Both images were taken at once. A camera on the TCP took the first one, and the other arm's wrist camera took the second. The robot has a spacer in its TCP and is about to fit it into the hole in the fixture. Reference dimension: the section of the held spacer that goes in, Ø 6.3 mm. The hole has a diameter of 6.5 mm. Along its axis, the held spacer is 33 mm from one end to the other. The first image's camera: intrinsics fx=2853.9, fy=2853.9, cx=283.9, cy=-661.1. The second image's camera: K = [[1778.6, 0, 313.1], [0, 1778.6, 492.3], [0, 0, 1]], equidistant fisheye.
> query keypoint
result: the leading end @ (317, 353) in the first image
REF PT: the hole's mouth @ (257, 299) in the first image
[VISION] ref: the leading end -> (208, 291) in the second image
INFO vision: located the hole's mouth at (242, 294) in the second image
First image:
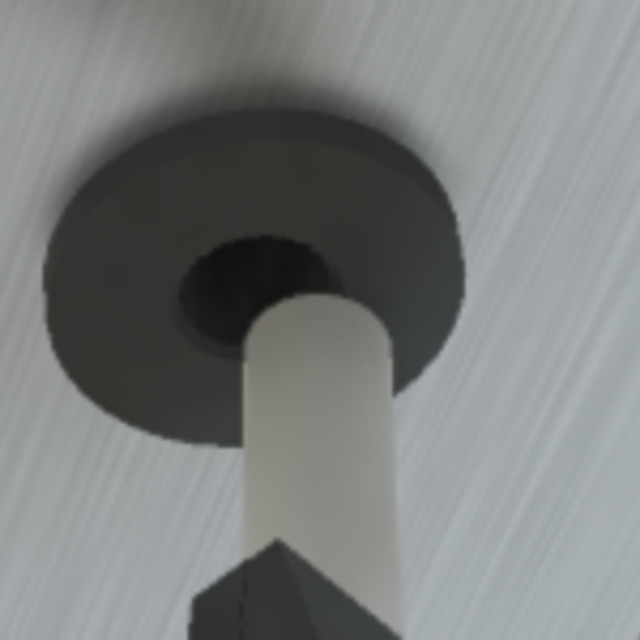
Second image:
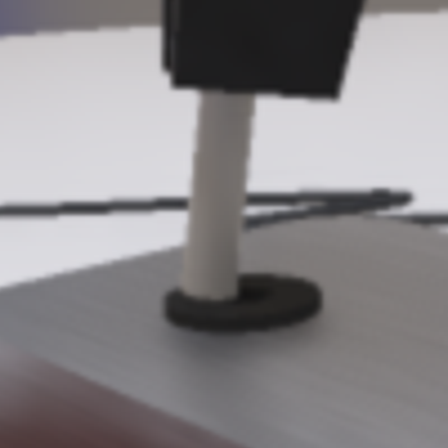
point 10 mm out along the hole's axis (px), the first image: (282, 494)
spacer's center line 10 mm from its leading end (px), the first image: (320, 531)
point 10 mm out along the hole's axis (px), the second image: (237, 208)
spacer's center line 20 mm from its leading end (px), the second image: (225, 117)
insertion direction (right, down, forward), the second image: [0.04, 0.93, 0.38]
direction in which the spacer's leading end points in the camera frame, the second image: [-0.11, 0.93, 0.35]
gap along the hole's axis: 0.6 mm
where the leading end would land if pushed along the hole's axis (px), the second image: (209, 297)
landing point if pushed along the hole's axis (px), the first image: (315, 341)
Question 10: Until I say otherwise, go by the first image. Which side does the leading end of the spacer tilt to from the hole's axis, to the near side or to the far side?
far side
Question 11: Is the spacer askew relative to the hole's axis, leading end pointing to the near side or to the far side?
far side
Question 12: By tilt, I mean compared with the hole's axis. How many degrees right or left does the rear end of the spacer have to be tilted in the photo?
5° right.
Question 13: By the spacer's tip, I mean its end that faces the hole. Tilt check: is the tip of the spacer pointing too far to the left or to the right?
right
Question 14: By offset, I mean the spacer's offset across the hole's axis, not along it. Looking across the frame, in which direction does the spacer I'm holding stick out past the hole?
To the right.
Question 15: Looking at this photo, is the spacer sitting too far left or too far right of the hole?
It's sitting too far right.
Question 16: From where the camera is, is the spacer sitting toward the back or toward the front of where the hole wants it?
back
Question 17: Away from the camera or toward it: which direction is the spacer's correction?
Toward the camera.
